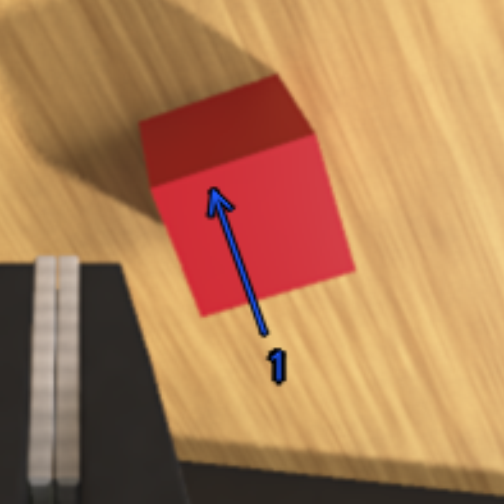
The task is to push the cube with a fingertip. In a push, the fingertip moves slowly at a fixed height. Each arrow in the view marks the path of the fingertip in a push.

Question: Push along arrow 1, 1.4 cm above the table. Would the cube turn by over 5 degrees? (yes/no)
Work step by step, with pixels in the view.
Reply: The push goes from [264, 333] to [213, 192].
In the view, it goes mostly up.
The center of mass is at [240, 191]. Projected to the push's height, it's at [238, 187].
The push's line passes left of the center of mass.
Pushing up, left of the center of mass, turns it clockwise.
Answer: yes
